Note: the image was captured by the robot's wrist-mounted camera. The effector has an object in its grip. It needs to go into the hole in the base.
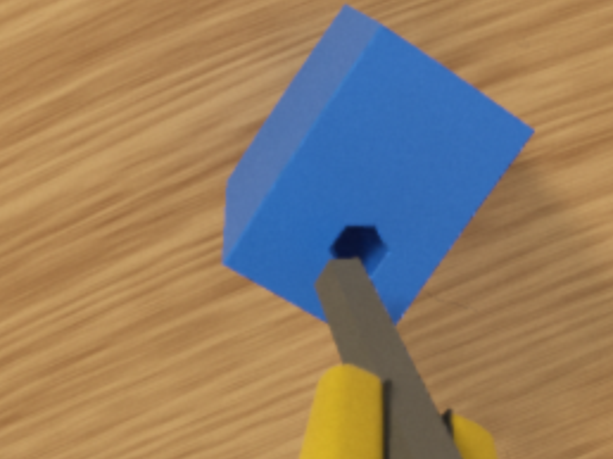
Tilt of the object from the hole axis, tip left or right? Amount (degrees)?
Left, 2°
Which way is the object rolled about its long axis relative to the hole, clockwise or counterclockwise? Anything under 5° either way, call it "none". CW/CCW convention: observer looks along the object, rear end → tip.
none
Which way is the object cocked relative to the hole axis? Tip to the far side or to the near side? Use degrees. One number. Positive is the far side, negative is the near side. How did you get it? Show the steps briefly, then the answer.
If it were straight, the object would be seen about 20° from end-on
It's seen about 23° from end-on
Its rear end leans 23 - 20 = 3° to the far side, so its tip points to the near side
=> -3
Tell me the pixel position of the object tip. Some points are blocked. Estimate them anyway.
[342, 281]
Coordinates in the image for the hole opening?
[359, 251]
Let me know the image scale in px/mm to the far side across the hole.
6.1
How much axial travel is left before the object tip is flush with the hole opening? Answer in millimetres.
9.8 mm
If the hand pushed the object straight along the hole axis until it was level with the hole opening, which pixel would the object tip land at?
[336, 261]
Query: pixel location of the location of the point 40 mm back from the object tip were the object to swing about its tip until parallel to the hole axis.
[378, 399]
